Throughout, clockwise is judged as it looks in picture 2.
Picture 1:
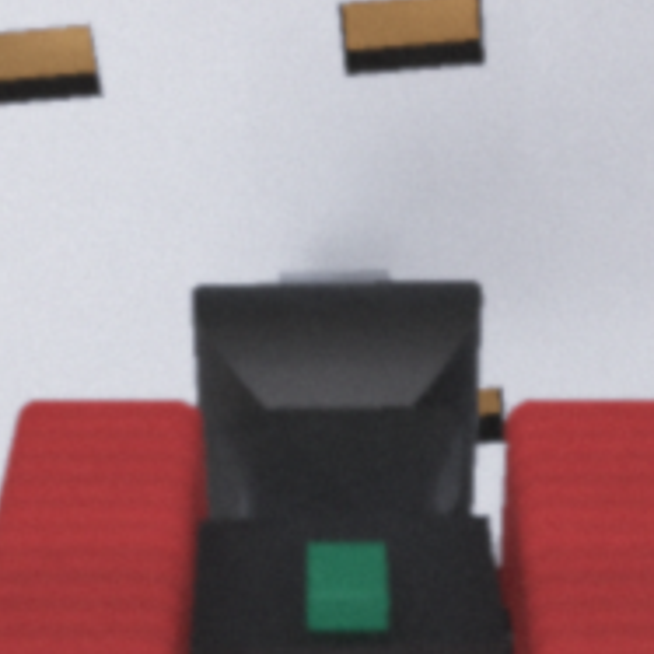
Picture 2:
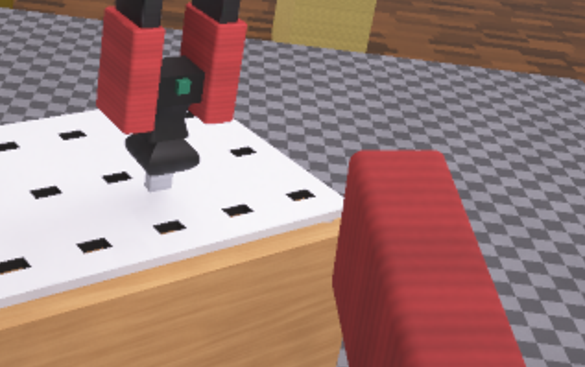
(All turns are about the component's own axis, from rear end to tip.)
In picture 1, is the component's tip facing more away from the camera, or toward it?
away
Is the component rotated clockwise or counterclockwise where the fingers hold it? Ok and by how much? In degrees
0 degrees
